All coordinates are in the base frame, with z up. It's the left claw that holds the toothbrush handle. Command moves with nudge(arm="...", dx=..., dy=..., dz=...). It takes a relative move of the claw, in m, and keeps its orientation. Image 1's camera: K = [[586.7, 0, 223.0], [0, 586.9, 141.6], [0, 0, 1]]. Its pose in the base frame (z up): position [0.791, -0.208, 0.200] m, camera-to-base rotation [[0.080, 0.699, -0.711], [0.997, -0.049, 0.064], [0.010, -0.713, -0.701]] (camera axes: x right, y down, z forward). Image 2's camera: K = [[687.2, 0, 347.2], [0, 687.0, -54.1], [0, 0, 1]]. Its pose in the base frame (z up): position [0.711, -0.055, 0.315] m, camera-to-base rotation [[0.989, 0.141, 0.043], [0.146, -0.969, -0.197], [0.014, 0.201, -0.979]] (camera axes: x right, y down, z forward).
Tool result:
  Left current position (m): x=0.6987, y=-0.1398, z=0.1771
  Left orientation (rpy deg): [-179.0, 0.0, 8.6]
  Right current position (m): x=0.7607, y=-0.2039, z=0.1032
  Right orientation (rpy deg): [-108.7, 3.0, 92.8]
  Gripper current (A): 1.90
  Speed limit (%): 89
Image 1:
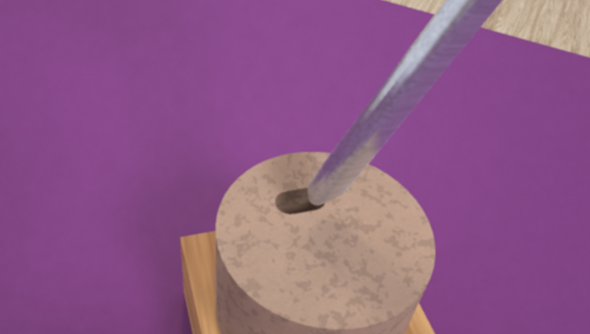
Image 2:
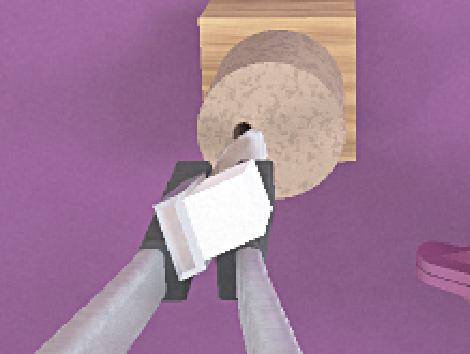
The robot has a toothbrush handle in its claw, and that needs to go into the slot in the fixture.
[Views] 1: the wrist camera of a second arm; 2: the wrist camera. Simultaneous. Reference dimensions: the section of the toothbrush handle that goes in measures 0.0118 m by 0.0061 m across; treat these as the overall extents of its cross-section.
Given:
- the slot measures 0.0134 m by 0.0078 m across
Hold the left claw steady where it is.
nudge(arm="left", dx=0.0000, dy=0.0000, dz=0.0000)
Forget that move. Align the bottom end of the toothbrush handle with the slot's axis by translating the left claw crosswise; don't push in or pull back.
nudge(arm="left", dx=-0.0053, dy=-0.0029, dz=0.0000)
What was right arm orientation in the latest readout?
[-108.7, 3.0, 92.8]
